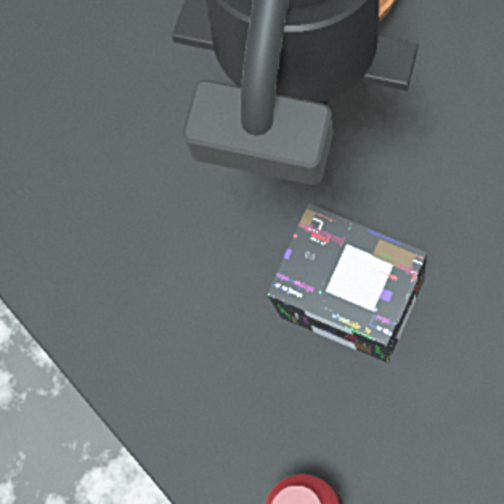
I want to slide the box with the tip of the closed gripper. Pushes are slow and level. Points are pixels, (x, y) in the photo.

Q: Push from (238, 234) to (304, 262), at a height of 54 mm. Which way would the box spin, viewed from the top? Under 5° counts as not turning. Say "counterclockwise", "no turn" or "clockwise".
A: no turn
